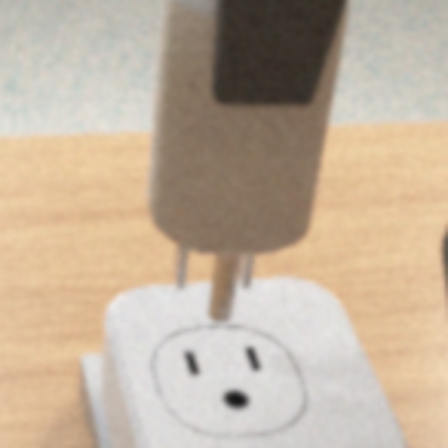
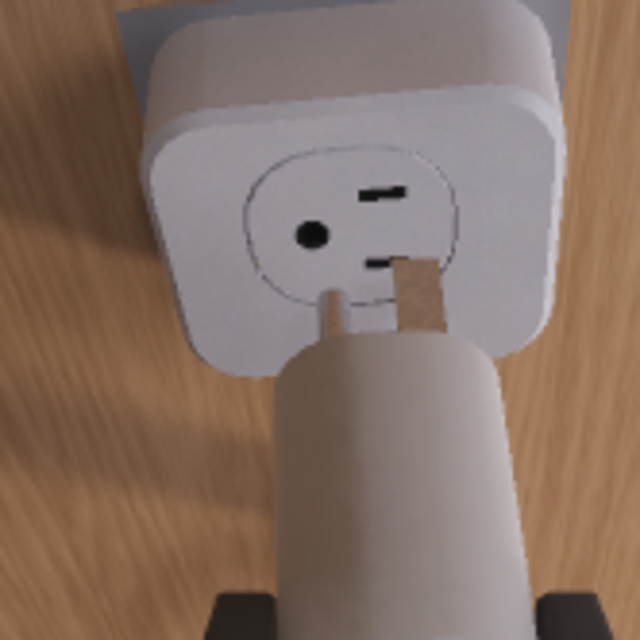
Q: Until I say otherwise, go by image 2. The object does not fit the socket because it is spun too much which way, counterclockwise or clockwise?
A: clockwise
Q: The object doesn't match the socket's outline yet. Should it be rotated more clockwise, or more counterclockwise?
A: It should be rotated more counterclockwise.
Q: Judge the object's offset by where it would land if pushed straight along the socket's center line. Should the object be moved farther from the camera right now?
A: Yes
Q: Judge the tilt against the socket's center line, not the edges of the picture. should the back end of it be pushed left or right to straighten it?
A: left
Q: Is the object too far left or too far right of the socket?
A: right
